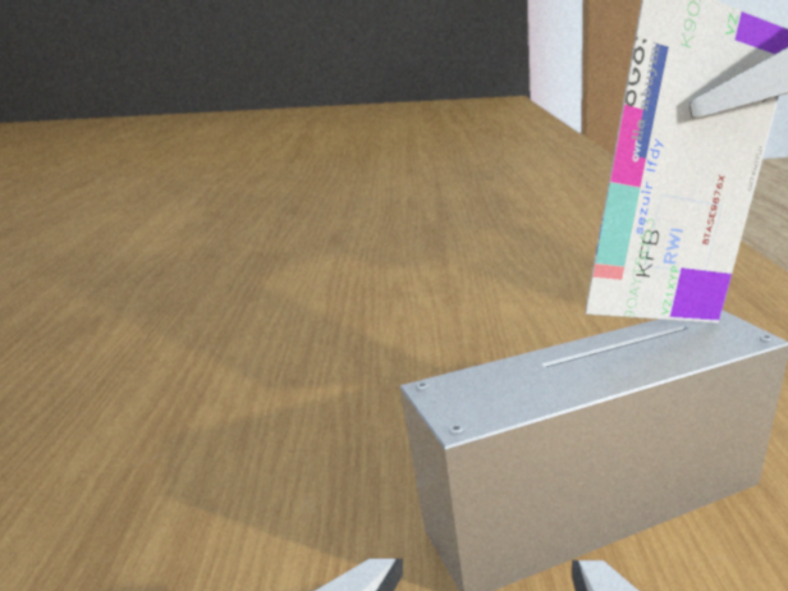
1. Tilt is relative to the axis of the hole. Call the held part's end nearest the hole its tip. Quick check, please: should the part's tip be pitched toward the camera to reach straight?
No

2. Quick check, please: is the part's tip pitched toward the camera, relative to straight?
Yes

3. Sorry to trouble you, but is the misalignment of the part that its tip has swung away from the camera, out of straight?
No

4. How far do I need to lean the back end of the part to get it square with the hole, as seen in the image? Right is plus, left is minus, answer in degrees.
-8°

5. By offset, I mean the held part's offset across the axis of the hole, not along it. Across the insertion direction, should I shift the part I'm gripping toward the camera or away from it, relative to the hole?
I should shift it toward the camera.

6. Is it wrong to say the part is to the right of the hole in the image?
No
